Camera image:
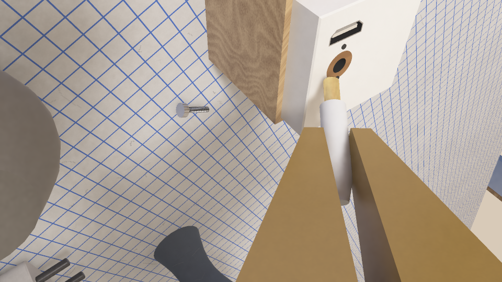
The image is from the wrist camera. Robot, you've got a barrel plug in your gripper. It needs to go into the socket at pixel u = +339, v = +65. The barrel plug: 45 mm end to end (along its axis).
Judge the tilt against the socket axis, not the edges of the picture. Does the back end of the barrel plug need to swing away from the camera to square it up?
Yes
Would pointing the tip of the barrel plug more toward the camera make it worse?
No
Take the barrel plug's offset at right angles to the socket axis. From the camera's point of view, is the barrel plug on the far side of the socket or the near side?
The near side
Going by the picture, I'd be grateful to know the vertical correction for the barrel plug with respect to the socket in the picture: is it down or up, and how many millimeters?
Up, 6 mm
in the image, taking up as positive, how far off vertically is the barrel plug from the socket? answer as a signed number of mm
-6 mm
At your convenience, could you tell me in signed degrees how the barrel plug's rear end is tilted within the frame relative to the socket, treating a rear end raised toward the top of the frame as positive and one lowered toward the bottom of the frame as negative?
-36°
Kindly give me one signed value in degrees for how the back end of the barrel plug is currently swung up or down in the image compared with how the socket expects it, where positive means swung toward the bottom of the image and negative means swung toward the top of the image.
+36°
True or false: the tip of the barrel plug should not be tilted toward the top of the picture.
True
